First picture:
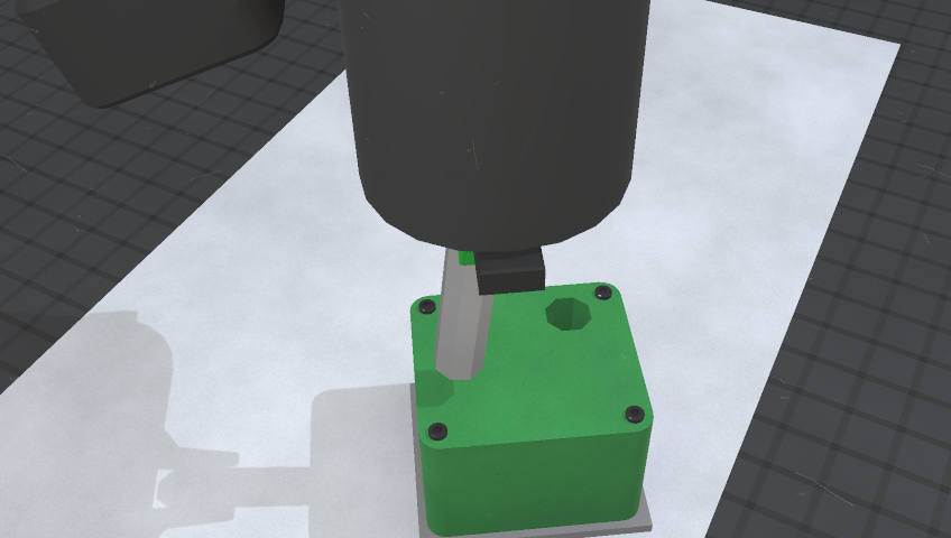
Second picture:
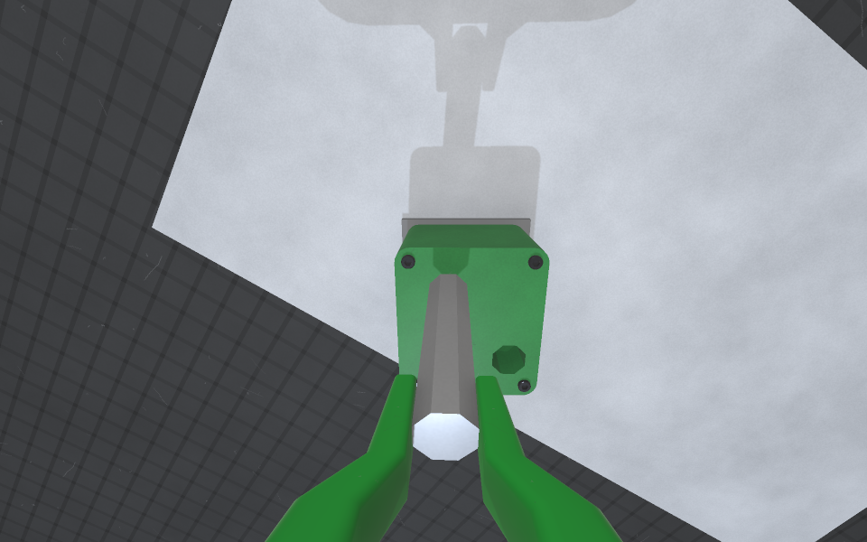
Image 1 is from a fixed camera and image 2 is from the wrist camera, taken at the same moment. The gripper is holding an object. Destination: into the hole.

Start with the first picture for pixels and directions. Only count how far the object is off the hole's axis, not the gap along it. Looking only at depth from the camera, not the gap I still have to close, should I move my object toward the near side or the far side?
Toward the far side.
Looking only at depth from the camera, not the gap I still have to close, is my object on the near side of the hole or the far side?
It's on the near side.
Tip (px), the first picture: (458, 361)
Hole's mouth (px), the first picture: (568, 313)
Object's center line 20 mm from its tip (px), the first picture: (464, 313)
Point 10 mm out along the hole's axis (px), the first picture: (569, 291)
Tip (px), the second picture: (448, 290)
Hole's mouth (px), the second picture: (508, 359)
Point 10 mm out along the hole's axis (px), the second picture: (512, 374)
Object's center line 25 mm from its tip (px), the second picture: (447, 331)
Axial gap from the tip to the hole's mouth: 12 mm
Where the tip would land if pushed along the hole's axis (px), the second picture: (448, 279)
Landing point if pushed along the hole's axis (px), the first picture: (459, 388)
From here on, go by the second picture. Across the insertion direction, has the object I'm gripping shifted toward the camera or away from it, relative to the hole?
It has shifted toward the camera.
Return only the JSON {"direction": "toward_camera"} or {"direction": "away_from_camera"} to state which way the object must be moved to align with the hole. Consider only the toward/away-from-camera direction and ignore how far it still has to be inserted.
{"direction": "away_from_camera"}
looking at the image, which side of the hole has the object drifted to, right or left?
left
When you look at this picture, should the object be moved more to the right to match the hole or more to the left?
right
